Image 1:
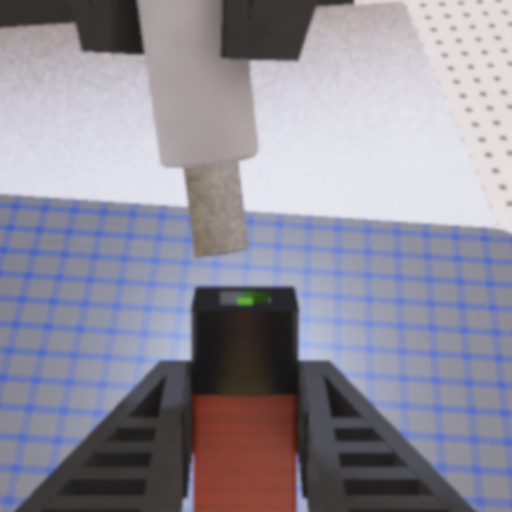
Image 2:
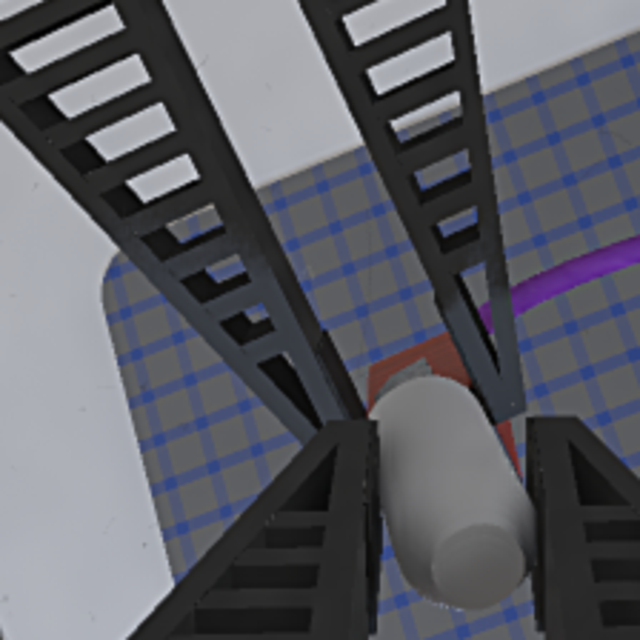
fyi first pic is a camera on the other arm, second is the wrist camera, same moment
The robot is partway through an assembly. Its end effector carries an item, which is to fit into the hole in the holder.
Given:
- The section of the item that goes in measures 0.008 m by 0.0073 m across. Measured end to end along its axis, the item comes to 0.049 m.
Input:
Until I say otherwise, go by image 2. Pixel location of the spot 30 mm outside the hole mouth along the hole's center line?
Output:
(461, 619)
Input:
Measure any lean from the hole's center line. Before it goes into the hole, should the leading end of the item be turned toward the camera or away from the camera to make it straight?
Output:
toward
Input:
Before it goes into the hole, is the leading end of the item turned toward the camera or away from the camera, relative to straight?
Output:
away
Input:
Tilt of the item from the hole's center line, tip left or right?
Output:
Left
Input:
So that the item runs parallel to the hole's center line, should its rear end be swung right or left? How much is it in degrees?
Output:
6 degrees left
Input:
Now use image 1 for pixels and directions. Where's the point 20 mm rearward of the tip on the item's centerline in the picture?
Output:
(202, 99)
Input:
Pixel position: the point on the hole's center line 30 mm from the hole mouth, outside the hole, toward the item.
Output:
(245, 101)
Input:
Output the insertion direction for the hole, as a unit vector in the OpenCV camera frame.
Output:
[0.00, 0.97, 0.24]
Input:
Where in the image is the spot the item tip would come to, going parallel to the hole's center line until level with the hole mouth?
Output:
(221, 328)
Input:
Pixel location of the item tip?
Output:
(220, 248)
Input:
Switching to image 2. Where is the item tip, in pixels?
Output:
(413, 400)
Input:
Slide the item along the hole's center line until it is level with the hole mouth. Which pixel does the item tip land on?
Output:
(411, 367)
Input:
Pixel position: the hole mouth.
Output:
(449, 502)
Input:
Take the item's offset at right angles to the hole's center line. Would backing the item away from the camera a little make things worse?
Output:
No
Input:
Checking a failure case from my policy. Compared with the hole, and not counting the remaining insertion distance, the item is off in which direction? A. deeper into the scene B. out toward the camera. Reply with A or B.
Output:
B
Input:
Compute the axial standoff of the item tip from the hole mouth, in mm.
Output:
11.2
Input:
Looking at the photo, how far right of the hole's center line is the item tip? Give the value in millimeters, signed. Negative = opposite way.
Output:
-3.4
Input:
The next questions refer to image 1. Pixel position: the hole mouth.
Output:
(245, 297)
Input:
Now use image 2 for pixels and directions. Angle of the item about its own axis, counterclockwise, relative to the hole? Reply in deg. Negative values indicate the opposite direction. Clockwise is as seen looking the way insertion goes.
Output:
+4
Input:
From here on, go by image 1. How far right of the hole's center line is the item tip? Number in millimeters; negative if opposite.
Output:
-3.5
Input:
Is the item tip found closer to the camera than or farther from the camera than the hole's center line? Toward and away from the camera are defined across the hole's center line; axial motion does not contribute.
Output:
Closer
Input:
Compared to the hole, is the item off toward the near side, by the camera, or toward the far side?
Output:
Toward the near side, 18.4 mm.
